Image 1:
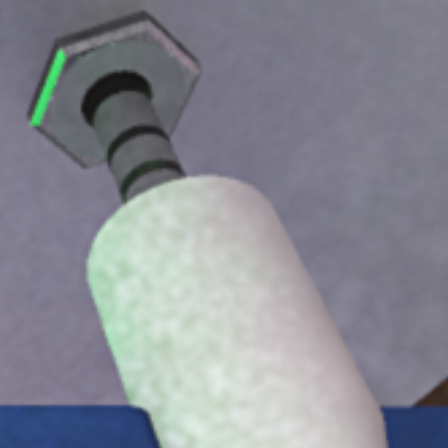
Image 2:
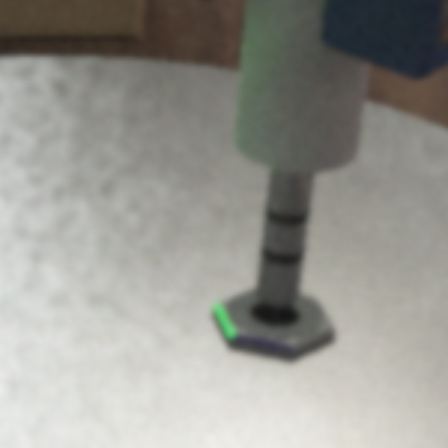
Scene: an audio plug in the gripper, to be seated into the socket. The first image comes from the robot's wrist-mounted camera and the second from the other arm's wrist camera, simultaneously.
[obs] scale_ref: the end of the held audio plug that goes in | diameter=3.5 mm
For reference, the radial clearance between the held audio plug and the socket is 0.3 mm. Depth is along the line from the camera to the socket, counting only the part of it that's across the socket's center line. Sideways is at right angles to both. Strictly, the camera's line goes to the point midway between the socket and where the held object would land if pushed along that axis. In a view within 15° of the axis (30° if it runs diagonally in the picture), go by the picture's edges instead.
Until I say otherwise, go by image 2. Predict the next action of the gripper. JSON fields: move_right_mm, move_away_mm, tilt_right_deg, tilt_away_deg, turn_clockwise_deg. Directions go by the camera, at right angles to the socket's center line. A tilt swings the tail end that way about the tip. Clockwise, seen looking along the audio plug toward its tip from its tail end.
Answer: {"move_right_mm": 0.0, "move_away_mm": 0.0, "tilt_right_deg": 0, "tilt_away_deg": 0, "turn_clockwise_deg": 0}
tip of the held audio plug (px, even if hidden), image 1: (121, 112)
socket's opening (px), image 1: (116, 101)
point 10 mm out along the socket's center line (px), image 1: (157, 196)
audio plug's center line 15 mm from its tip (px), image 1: (187, 266)
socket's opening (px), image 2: (275, 314)
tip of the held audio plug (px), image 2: (276, 300)
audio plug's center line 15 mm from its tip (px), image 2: (297, 131)
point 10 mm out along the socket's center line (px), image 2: (288, 204)
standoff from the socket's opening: 1.3 mm
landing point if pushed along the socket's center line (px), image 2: (275, 314)
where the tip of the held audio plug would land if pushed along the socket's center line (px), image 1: (116, 101)
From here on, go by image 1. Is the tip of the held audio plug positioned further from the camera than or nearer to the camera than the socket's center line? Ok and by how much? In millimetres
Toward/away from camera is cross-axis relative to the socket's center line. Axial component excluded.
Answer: 0.0 mm
